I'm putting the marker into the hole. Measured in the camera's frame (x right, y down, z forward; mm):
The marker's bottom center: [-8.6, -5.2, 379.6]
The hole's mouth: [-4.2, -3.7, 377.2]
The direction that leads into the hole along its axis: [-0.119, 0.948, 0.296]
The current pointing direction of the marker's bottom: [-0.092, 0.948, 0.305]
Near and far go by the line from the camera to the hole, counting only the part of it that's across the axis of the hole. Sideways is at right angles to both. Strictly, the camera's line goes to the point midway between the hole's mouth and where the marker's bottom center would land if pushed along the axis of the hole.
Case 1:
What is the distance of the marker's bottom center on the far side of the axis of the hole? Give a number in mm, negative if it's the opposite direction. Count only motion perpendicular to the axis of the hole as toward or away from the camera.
3
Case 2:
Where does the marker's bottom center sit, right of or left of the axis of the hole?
Left
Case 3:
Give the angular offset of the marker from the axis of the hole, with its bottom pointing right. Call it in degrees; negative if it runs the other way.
2
